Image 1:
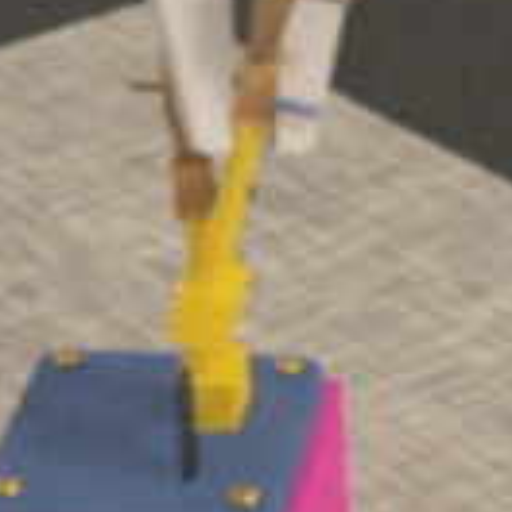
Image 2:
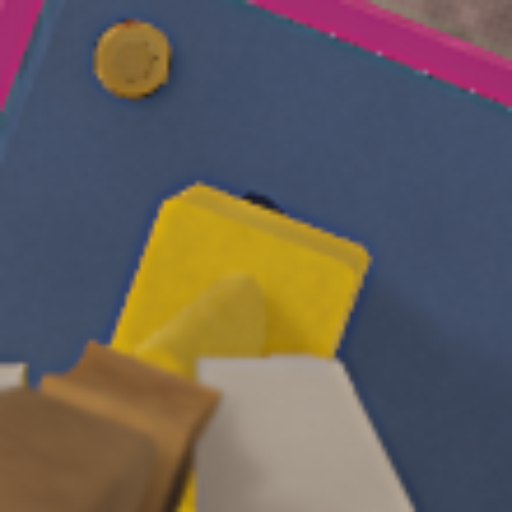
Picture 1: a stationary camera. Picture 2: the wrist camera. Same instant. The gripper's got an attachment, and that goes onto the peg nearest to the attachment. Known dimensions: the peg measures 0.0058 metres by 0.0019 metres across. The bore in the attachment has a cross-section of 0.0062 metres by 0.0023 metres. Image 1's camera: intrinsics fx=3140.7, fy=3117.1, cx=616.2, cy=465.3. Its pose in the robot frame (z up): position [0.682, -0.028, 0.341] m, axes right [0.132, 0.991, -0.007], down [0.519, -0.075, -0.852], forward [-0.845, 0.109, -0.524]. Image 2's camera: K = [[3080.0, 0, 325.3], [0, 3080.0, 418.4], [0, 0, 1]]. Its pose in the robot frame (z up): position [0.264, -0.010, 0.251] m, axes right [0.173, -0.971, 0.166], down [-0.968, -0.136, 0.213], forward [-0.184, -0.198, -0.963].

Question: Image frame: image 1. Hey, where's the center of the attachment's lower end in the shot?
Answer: (202, 329)
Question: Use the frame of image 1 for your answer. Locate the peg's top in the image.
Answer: (182, 376)
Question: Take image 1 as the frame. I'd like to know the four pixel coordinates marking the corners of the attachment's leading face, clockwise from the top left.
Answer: (179, 301), (239, 317), (226, 357), (164, 341)
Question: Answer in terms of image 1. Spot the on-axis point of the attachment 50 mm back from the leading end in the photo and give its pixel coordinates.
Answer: (264, 50)
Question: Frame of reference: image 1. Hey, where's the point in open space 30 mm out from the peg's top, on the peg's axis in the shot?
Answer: (167, 210)
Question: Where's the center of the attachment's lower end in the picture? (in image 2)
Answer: (235, 340)
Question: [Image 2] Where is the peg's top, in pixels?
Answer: (291, 293)
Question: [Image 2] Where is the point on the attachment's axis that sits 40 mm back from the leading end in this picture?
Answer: (114, 469)
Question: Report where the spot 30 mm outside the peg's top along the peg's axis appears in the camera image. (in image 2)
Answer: (395, 410)
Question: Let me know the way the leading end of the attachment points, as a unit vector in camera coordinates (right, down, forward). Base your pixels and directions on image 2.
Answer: [0.09, -0.15, 0.98]
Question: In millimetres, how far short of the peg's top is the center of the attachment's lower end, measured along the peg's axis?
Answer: 7.4 mm
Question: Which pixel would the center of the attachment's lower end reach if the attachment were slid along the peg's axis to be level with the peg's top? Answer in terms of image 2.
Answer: (216, 315)
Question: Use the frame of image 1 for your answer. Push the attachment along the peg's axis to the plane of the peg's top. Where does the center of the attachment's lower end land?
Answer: (206, 369)
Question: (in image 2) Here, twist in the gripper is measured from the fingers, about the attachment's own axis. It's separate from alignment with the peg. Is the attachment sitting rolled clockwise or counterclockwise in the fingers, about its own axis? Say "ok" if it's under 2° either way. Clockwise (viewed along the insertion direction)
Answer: Clockwise
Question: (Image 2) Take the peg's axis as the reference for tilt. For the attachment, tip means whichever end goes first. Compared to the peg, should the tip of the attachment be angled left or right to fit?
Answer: Left.
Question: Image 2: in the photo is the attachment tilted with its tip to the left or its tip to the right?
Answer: right
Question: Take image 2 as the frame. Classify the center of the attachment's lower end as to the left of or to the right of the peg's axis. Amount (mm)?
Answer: Left, 4.1 mm
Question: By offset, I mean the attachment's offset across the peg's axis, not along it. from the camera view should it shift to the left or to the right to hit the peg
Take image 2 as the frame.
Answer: to the right
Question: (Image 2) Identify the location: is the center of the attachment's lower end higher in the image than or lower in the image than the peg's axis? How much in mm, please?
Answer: Lower, 1.0 mm
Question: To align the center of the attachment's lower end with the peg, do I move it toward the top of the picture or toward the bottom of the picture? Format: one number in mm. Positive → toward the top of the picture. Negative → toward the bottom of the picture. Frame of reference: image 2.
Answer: 1.0
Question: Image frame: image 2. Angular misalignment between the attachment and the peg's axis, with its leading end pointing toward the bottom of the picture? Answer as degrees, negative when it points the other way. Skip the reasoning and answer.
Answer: 4
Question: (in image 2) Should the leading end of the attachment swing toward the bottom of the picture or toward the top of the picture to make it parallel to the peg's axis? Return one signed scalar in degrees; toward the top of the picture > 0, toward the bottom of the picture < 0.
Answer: 4
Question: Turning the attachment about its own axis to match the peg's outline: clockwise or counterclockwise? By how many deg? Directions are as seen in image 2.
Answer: Clockwise, 1°
